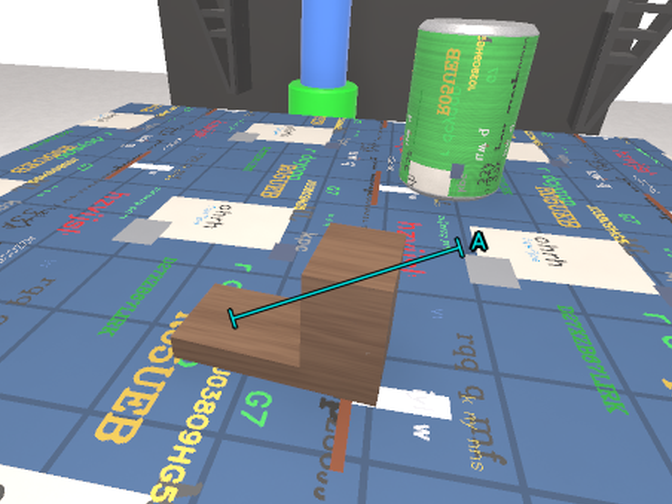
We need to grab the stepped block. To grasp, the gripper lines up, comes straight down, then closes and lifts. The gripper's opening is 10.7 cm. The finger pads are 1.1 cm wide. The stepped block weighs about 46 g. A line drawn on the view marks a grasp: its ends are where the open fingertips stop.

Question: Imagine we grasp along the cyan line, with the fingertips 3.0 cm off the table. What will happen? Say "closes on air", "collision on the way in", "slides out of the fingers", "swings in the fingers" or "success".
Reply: slides out of the fingers
